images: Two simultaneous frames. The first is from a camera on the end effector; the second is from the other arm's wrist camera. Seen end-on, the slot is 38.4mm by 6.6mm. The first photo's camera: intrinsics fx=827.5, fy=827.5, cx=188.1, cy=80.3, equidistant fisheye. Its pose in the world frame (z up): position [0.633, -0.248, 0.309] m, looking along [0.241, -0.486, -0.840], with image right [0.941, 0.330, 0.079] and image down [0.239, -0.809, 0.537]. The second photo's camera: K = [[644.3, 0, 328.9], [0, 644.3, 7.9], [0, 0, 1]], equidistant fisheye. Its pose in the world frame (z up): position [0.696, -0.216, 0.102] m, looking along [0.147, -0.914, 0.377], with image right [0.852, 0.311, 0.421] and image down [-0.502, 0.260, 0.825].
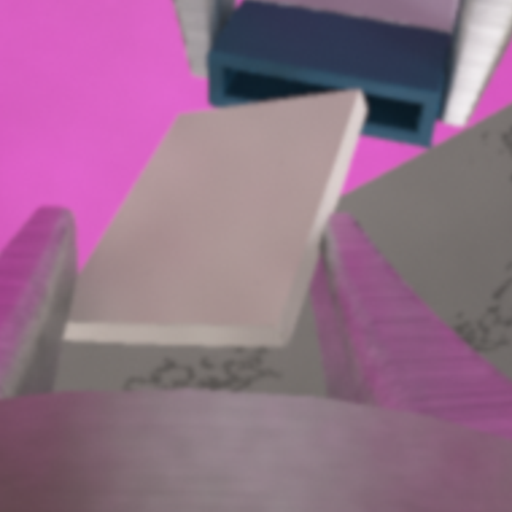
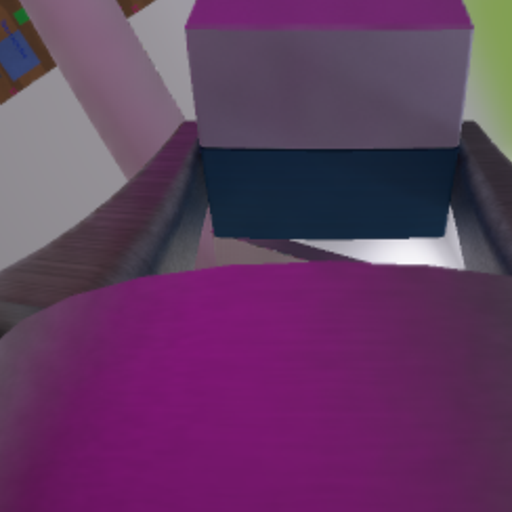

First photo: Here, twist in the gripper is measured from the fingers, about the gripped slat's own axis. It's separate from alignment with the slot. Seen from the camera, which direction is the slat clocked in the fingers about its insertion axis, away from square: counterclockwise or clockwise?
counterclockwise

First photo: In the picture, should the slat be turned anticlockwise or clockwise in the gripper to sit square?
clockwise

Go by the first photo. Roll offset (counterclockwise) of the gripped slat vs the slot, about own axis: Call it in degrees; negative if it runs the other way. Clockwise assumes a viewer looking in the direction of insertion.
21.2

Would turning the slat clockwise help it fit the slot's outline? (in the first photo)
Yes.

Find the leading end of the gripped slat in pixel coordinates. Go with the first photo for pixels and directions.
(269, 111)

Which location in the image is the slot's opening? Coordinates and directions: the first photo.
(318, 101)

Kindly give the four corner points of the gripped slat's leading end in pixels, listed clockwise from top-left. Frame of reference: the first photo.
(179, 113), (360, 88), (366, 109), (187, 131)

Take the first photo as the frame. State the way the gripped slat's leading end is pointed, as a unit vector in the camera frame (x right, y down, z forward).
[0.35, -0.54, 0.77]

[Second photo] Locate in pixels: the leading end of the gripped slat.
(292, 248)

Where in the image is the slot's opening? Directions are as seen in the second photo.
(329, 217)

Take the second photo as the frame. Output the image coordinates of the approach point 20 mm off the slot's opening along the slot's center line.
(329, 280)

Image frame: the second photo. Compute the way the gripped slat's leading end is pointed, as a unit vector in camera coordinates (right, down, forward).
[0.00, -0.90, -0.45]

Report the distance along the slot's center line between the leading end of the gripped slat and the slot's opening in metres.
0.0079 m

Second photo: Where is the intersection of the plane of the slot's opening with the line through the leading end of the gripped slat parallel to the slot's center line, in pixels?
(291, 222)

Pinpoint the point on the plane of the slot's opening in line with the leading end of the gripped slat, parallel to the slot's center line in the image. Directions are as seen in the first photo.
(280, 87)
